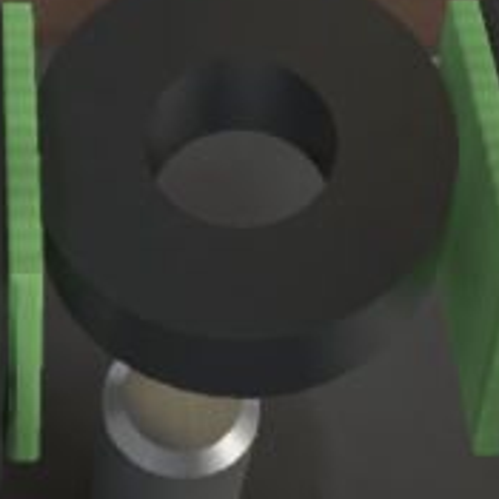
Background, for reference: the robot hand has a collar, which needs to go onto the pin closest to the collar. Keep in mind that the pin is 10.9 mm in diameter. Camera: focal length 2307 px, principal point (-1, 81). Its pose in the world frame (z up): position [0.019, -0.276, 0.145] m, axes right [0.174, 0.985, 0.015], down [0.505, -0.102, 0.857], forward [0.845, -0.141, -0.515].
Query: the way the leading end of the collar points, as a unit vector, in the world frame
[1.00, -0.09, -0.03]
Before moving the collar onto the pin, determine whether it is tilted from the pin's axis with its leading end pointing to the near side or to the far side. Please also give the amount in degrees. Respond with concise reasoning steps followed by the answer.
Leading end at (239, 210)
10 mm back along its center line: (240, 138)
If it were straight, that would be at (255, 134)
The difference has a component of 6.5 px to the near side
At about 13.9 px/mm, that's 6.5 / 13.9 = 0.5 mm
Its back end leans asin(0.5 / 10) = 3° that way, so its leading end points to the far side
Final answer: 3 degrees to the far side
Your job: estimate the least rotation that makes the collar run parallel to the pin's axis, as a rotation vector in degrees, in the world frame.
[0, -1, -5]
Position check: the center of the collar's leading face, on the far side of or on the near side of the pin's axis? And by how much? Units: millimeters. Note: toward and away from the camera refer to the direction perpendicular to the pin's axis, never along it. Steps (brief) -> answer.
Leading end at (239, 210), pin at (182, 396)
Gap along the axis ≈ 13.1 mm
Pushed straight on, it lands at (221, 296)
Its miss has a component of 105.4 px to the far side
Scale that way ≈ 13.03 px/mm
Offset = 105.4 / 13.03 = 8.1 mm
Final answer: 8.1 mm to the far side
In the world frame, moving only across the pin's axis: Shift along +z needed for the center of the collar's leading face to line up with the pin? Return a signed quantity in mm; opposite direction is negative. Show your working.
Move right ≈ -1.3 mm, along [0.18, 0.96, 0.24]
Move to the far side ≈ -8.1 mm, along [0.04, 0.23, -0.97]
z: -1.3 × 0.24 + -8.1 × -0.97 = 7.5 mm
Final answer: 7.5
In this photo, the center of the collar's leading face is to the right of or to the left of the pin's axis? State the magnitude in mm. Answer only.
1.3 mm right
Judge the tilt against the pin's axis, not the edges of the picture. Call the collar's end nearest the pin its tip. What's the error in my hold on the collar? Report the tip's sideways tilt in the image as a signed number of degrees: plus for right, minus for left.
5°
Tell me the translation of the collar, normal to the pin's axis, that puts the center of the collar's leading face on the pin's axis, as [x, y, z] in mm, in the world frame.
[-0.6, -3.2, 7.5]
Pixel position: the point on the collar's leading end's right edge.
(443, 243)
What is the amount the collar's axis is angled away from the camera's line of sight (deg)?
26
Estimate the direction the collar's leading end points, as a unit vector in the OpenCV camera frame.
[0.08, 0.49, 0.87]
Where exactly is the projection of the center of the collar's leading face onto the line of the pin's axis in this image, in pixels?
(197, 314)
